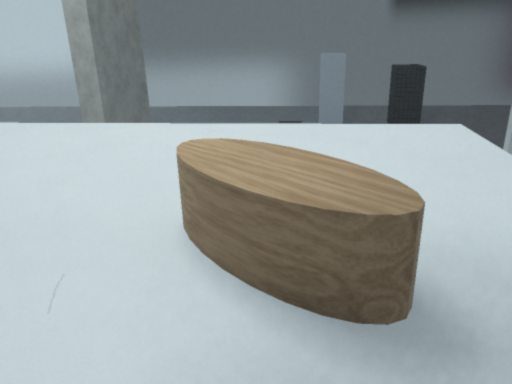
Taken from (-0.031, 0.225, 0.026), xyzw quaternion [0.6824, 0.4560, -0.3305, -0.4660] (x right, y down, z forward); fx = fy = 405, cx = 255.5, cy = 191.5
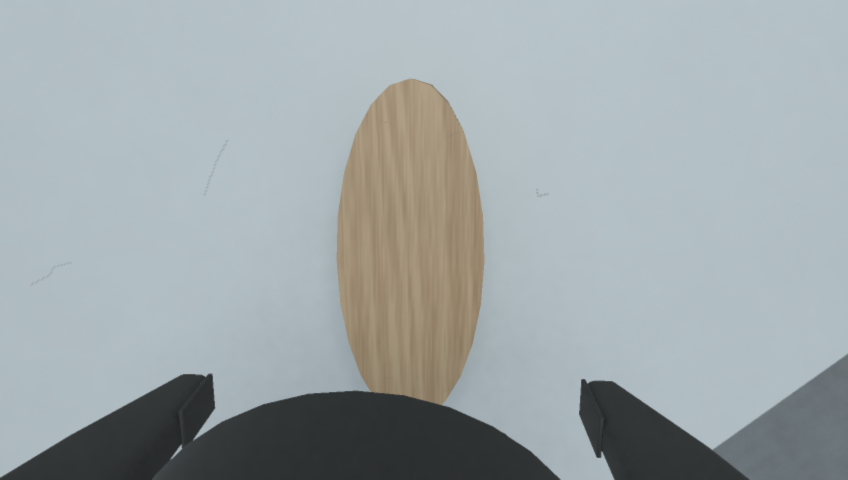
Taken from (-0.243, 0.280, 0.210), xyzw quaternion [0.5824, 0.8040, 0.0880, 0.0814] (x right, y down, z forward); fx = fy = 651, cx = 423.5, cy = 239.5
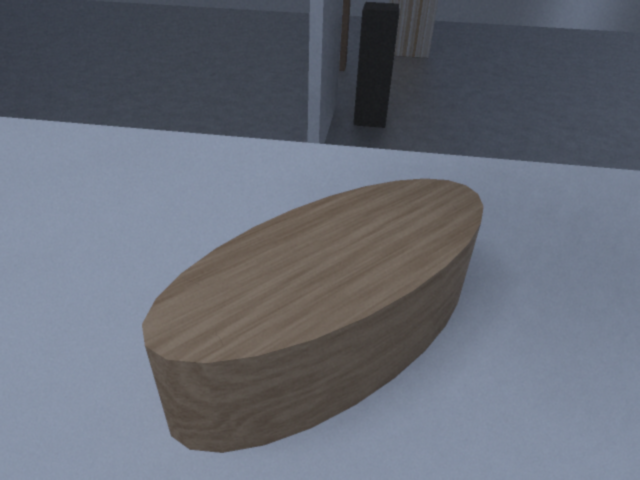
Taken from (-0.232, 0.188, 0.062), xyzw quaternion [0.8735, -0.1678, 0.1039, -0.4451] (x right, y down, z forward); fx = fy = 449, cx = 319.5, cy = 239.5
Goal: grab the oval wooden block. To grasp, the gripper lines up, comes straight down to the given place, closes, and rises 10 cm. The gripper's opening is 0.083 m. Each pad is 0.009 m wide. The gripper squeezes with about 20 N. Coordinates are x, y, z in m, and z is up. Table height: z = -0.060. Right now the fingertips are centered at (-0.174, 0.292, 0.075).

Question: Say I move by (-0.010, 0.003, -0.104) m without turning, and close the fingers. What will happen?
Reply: It's held firmly, and lifts cleanly.

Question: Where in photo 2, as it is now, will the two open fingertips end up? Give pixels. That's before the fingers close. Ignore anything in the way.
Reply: (320, 244) and (540, 247)

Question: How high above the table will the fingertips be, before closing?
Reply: 0.032 m

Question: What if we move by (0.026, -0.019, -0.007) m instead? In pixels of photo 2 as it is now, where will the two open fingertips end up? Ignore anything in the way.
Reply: (126, 446) and (463, 452)
